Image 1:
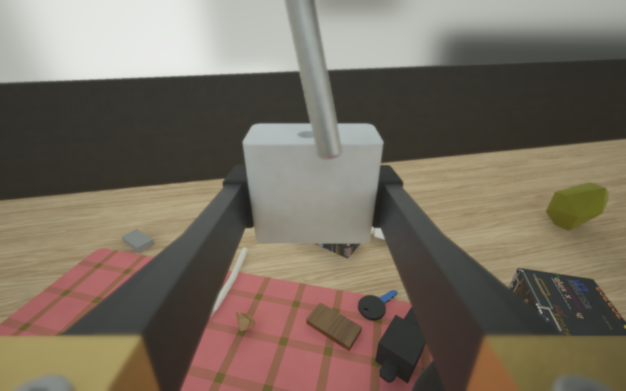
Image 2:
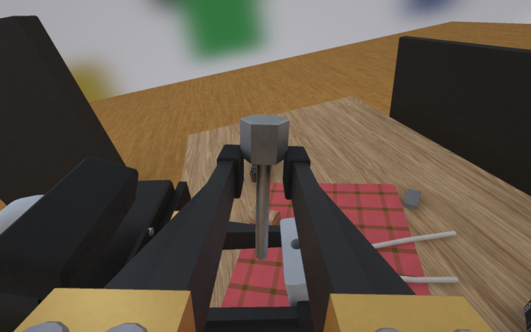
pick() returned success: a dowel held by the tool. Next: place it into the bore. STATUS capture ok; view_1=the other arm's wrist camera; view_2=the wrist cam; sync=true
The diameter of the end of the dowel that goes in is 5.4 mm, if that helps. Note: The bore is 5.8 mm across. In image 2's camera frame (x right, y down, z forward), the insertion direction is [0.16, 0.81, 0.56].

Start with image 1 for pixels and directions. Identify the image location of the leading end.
[330, 156]

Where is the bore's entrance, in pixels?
[308, 134]

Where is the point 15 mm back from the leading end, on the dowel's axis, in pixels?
[315, 83]

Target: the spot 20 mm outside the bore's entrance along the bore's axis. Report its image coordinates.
[307, 49]

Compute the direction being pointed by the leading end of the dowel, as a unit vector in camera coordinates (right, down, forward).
[0.21, 0.92, 0.34]

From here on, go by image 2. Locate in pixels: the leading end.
[261, 256]

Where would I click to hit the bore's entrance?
[296, 243]

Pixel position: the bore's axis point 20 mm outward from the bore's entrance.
[292, 213]

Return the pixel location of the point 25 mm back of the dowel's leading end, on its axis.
[262, 207]

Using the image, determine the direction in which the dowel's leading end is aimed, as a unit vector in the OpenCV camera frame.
[-0.03, 0.92, 0.38]

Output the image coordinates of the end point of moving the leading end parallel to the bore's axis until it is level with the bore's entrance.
[261, 257]

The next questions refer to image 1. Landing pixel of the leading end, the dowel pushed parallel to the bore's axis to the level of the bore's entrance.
[330, 159]

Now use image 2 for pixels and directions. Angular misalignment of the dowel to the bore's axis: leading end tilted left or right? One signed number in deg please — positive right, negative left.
-12

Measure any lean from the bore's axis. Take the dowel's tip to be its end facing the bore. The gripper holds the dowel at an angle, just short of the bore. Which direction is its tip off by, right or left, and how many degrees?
Left, 12 degrees

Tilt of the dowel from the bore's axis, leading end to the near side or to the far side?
Near side

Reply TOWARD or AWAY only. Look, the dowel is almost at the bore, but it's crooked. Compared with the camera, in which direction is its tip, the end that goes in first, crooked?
TOWARD

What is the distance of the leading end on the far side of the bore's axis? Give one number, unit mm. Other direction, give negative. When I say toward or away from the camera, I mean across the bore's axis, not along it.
-3

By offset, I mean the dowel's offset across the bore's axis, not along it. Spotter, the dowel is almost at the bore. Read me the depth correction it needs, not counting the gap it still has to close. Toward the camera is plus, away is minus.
-3 mm

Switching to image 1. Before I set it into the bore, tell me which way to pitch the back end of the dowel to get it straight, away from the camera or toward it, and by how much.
Toward the camera by 11°

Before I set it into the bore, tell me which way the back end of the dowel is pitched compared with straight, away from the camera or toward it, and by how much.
Away from the camera by 11°
